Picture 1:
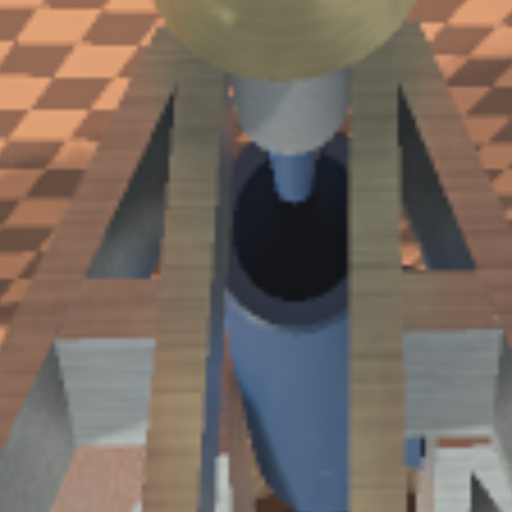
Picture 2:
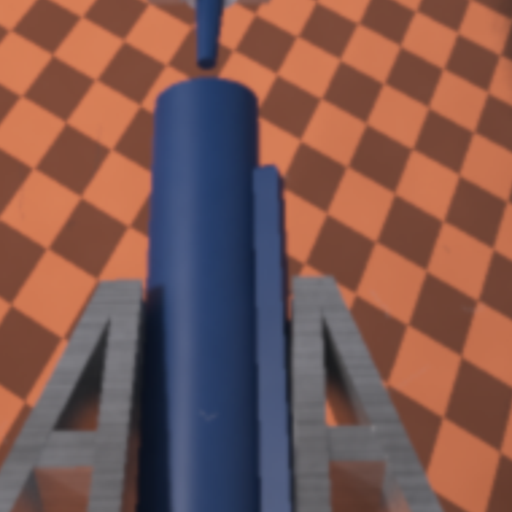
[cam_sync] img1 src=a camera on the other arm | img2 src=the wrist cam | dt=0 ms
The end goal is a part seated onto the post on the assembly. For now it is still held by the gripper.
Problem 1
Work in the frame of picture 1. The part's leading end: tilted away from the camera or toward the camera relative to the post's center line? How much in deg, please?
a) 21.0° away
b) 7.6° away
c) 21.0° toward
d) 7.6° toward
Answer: d

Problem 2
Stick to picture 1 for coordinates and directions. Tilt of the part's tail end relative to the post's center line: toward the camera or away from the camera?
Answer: Away

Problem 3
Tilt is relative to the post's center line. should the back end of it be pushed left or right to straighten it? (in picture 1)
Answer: left

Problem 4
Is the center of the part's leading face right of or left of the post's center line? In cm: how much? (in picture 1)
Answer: Right, 0.02 cm

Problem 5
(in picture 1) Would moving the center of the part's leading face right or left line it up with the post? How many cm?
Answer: Left, 0.02 cm
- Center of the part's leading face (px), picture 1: (299, 222)
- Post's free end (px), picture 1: (294, 182)
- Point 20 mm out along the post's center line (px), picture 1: (299, 337)
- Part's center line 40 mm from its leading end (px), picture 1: (323, 410)
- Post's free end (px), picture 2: (206, 63)
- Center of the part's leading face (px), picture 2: (206, 101)
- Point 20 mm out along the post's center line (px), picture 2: (198, 235)
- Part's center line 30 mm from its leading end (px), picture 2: (203, 419)
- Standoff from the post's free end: 0.49 cm
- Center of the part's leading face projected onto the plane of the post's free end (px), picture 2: (208, 63)
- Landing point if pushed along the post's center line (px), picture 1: (298, 182)
